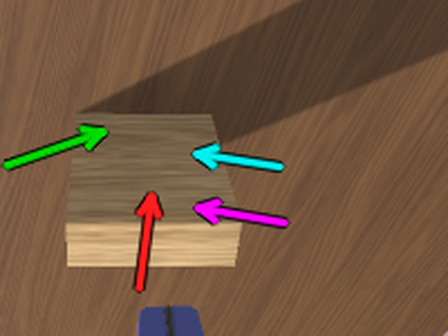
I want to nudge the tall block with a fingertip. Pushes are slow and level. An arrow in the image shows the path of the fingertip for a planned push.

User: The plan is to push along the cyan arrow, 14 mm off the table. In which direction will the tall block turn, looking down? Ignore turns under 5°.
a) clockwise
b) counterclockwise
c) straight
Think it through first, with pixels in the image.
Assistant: The push goes from (280, 166) to (197, 153).
In the image, it goes mostly left.
The center of mass is at (147, 182). Projected to the push's height, it's at (143, 147).
The push's line passes through the center of mass.
Pushing left, through the center of mass, slides it with almost no turn.
Answer: c
